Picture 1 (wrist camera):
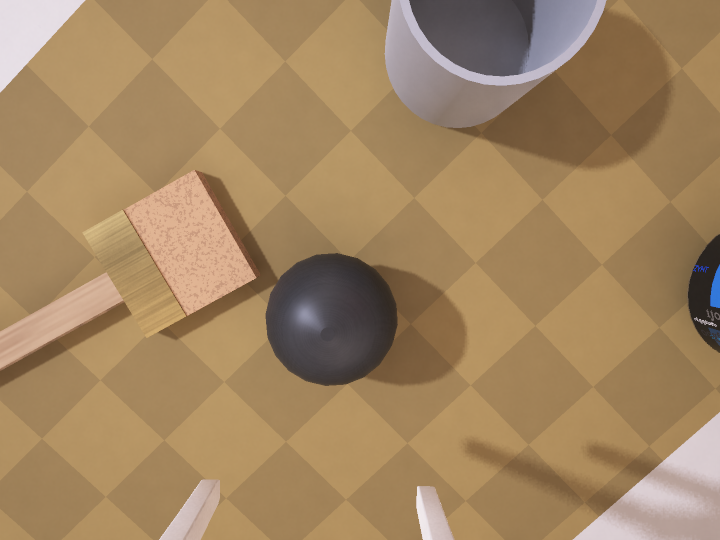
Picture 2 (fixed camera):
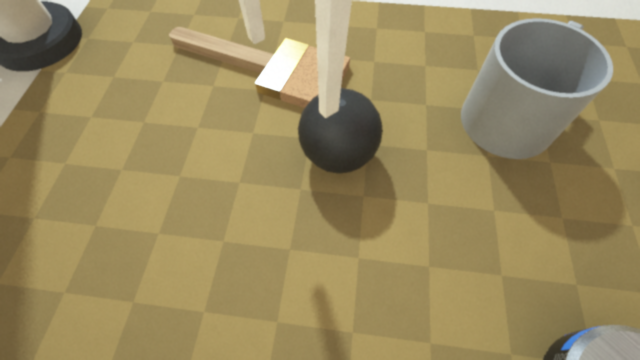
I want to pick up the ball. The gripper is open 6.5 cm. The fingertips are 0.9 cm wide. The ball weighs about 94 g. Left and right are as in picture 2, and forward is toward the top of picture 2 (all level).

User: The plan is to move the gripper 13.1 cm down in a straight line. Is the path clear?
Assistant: No.
